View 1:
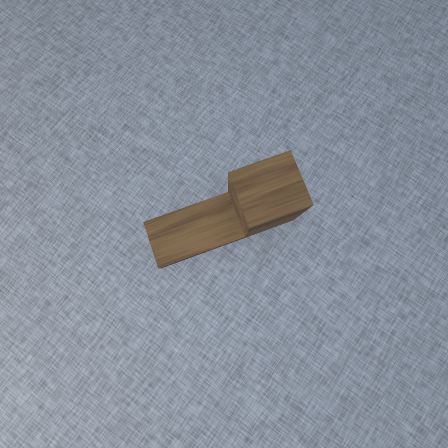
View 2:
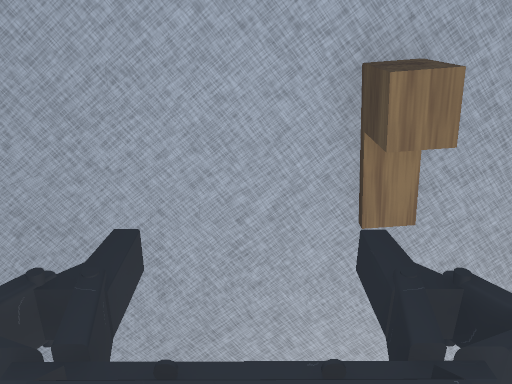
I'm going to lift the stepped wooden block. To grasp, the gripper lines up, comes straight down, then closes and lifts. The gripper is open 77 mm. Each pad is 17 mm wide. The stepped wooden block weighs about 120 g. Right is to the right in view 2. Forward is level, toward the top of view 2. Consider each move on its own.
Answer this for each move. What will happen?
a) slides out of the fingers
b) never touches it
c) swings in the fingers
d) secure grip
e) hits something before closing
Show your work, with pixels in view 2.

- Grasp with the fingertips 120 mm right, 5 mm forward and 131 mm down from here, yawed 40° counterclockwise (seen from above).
Open fingertips: (385, 176) and (488, 101)
Their height above the table: 62 mm
Way in: clear.
The fingers overlap it by 5 mm from their tips.
They meet a corner or a slope.
That's too steep for friction to hold.
Answer: a

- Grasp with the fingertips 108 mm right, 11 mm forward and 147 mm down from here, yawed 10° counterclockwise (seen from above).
Open fingertips: (352, 135) and (466, 116)
Their height above the table: 46 mm
Way in: clear.
The fingers overlap it by 20 mm from their tips.
Width at the pads: 46 mm
Once gripped, the pads press on it about 5° from head-on.
Weight: about 120 g
Center of mass: (401, 121), 1 mm horizontally from the middle of where it's gripped
The pads can hold that.
Answer: d

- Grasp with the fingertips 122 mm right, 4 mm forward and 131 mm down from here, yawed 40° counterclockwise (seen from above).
Open fingertips: (388, 177) and (490, 103)
Their height above the table: 62 mm
Way in: clear.
The fingers overlap it by 5 mm from their tips.
They meet a corner or a slope.
That's too steep for friction to hold.
Answer: a

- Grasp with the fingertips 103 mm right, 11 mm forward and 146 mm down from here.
Open fingertips: (345, 126) and (458, 126)
Their height above the table: 47 mm
Way in: clear.
The fingers overlap it by 20 mm from their tips.
Width at the pads: 46 mm
Once gripped, the pads press on it head-on.
Weight: about 120 g
Center of mass: (401, 121), 1 mm horizontally from the middle of where it's gripped
The pads can hold that.
Answer: d

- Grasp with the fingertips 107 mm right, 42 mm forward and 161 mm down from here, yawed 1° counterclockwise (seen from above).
Open fingertips: (350, 78) and (462, 76)
Their height above the table: 32 mm
Way in: clear.
The fingers overlap it by 34 mm from their tips.
Width at the pads: 46 mm
Once gripped, the pads press on it head-on.
Weight: about 120 g
Center of mass: (401, 121), 34 mm horizontally from the middle of where it's gripped
The pads can hold that.
Answer: d
